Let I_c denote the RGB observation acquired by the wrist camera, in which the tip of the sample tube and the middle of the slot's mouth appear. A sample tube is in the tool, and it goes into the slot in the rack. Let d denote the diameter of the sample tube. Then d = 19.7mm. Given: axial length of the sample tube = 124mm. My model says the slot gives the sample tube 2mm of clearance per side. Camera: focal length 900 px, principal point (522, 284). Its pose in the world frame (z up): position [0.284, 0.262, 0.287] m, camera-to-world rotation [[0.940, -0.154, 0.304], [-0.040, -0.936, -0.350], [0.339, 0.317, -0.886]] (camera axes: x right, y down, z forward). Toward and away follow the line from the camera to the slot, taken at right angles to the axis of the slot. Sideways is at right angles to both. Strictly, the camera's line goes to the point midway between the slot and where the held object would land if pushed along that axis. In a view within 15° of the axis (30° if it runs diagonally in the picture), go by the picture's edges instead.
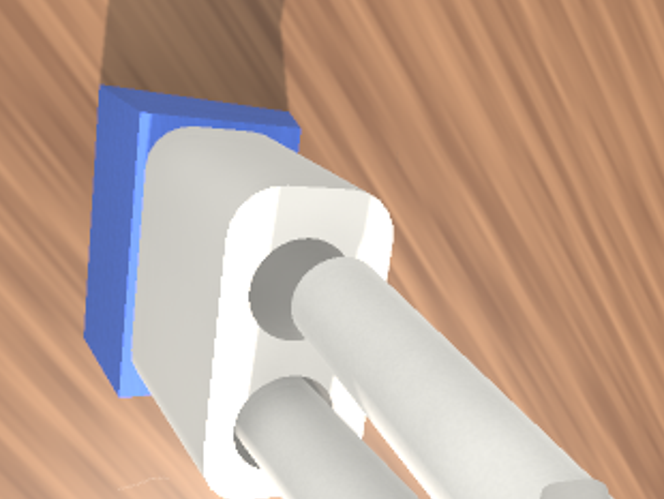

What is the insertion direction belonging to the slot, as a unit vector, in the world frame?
[-0.26, 0.06, -0.96]

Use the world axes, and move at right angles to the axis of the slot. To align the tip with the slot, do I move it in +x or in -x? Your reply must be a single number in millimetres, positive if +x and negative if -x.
-3

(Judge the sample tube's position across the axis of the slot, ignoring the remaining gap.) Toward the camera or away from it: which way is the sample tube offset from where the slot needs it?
Away

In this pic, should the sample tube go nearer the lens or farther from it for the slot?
Nearer

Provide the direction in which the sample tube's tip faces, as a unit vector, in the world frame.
[-0.22, 0.14, -0.97]

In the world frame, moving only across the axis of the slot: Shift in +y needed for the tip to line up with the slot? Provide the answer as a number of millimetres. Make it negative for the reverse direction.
-1

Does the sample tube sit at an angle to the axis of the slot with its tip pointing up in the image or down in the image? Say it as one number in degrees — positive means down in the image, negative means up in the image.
-5

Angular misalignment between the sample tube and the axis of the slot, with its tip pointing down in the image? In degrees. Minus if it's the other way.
-5
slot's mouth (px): (302, 290)
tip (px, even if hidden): (335, 298)
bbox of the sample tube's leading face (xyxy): [294, 259, 374, 336]
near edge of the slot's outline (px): (263, 258)
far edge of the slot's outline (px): (338, 319)
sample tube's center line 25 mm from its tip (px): (386, 353)
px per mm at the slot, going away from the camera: 4.1
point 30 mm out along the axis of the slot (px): (363, 341)
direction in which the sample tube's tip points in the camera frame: [-0.54, -0.41, 0.74]
